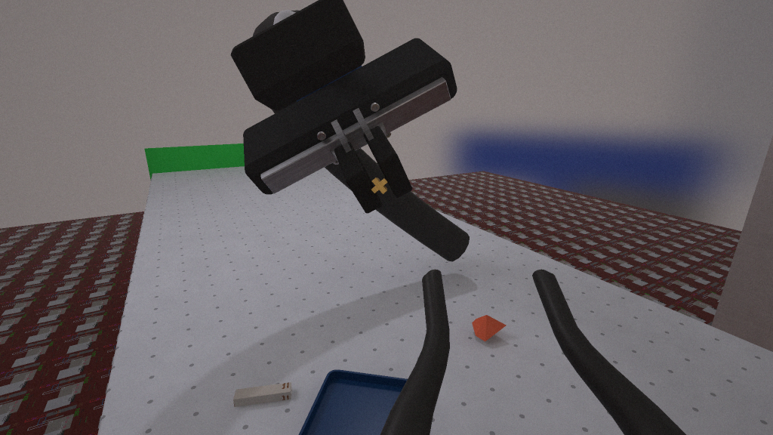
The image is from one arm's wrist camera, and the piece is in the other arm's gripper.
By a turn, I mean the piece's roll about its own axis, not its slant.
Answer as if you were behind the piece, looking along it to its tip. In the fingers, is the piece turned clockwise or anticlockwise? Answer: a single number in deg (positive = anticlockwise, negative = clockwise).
-13
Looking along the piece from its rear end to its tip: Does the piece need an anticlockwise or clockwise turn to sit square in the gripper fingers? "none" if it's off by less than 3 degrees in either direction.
anticlockwise
